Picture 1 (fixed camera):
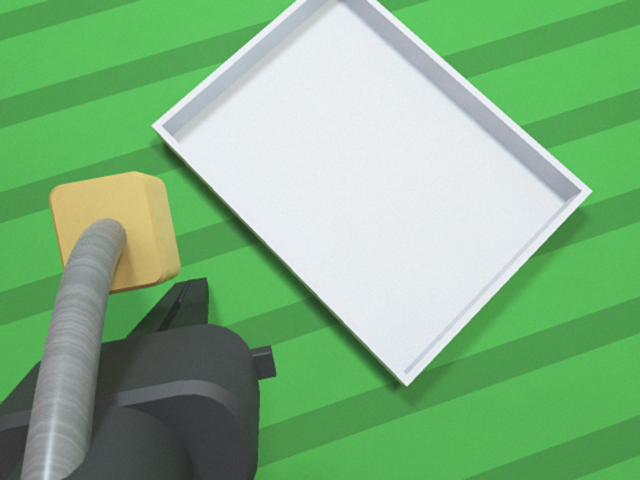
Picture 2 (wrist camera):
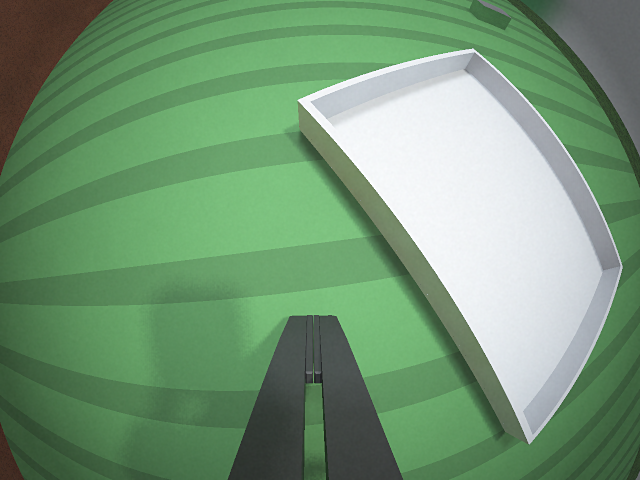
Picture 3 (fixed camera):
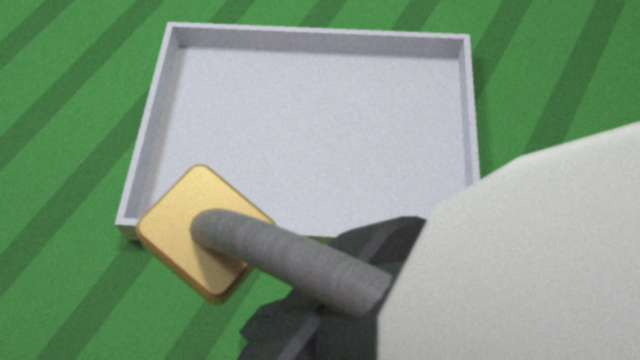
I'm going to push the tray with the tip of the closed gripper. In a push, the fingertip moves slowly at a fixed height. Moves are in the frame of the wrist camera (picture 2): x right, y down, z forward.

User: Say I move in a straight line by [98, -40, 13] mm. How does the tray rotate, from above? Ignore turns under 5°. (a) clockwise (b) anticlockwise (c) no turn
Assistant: c
